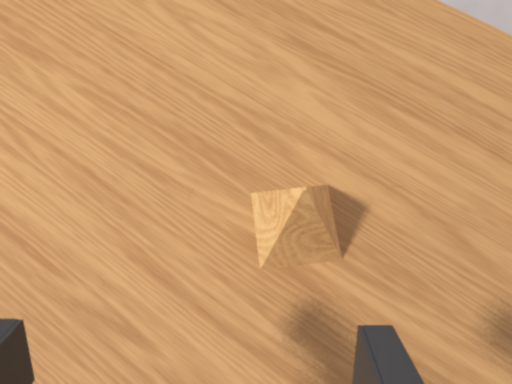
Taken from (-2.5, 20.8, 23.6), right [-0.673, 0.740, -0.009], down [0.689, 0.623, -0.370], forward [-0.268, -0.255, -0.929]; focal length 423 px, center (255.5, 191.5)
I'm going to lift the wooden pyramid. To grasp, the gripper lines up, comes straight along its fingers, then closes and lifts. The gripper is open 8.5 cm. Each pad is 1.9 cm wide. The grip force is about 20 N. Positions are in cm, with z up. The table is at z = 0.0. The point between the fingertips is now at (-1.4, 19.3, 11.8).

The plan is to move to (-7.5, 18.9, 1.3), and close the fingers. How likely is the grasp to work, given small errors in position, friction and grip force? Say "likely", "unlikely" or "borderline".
unlikely

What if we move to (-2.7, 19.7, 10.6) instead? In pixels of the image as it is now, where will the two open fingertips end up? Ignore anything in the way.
(94, 325) and (384, 330)

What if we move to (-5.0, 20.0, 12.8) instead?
(137, 256) and (468, 261)
